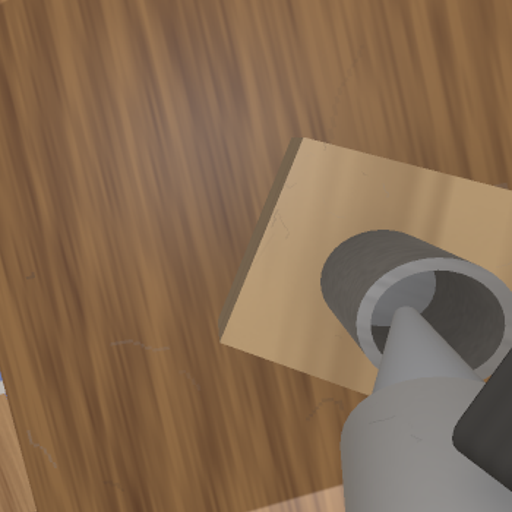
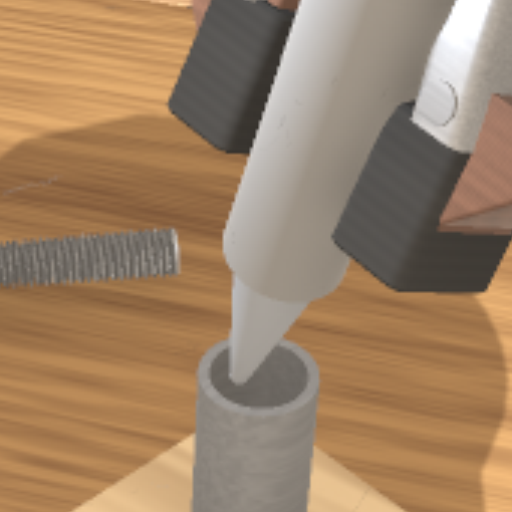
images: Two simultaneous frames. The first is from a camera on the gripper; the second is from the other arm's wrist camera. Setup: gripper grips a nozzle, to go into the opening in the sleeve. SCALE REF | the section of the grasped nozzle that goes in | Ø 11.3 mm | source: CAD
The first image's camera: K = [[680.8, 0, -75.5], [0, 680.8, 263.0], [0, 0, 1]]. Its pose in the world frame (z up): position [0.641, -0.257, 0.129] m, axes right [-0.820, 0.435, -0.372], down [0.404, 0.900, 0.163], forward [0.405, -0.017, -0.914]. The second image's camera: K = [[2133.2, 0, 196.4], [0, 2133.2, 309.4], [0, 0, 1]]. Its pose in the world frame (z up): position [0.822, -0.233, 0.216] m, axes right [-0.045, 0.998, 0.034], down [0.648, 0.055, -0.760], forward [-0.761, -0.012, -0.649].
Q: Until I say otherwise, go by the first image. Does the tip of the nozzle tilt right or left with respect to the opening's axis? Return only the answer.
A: right
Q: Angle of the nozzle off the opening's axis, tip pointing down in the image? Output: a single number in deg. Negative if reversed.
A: -14
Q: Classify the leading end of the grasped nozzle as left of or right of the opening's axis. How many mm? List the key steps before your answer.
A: Tip at [406, 315], opening at [435, 324]
Gap along the axis ≈ 1.5 mm
Pushed straight in, it lands at [402, 312]
Its miss has a component of 34.8 px left
Scale that way ≈ 10.82 px/mm
Offset = 34.8 / 10.82 = 3.2 mm
Answer: left, 3.2 mm
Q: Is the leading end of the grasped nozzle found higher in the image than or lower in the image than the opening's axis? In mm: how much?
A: higher, 1.1 mm
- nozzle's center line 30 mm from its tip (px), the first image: [457, 499]
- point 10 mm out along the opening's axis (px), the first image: [468, 350]
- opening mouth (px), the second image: [258, 374]
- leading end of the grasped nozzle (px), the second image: [238, 376]
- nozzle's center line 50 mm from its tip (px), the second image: [341, 98]
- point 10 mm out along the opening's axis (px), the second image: [263, 312]
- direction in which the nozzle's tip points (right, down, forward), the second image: [-0.20, 0.60, 0.78]
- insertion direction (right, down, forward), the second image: [-0.03, 0.76, 0.65]
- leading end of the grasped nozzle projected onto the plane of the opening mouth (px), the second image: [238, 386]
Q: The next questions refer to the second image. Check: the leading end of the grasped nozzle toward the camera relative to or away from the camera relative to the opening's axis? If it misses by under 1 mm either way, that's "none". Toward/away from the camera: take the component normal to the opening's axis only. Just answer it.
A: toward
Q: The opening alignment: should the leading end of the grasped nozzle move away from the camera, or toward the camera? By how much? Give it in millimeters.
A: away, 2.4 mm
